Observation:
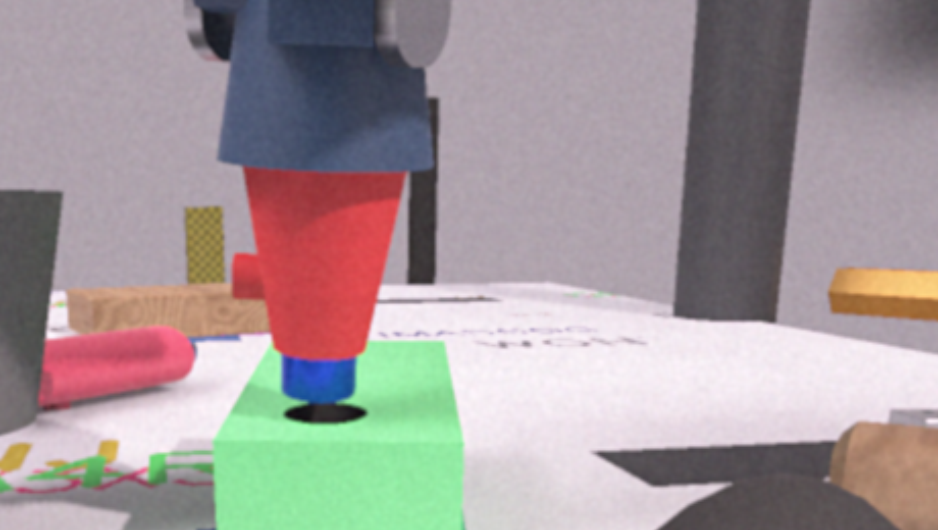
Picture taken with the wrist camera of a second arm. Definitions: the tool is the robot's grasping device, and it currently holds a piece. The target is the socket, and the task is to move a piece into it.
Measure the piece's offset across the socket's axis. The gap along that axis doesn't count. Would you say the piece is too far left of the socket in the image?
Yes
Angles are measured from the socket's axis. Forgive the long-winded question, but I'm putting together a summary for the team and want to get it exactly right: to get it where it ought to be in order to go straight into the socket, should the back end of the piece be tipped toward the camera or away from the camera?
Away
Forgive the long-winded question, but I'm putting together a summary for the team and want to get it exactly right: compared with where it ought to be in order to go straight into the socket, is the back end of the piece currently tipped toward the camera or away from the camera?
Toward
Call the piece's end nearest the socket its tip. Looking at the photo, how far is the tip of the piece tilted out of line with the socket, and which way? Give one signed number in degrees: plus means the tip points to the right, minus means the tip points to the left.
-2°
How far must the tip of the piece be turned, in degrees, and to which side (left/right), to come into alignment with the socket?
2 degrees, right
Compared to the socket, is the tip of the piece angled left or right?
Left.
